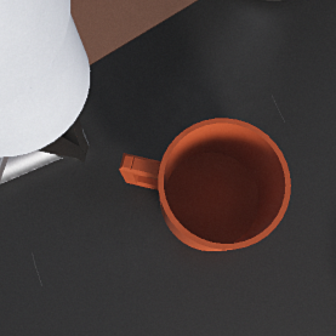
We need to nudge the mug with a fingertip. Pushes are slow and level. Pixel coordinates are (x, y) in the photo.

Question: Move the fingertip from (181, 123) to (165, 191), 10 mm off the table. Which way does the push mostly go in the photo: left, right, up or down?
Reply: down

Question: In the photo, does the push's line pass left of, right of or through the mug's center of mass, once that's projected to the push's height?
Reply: Left of it

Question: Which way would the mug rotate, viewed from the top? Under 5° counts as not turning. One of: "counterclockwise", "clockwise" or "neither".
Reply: counterclockwise
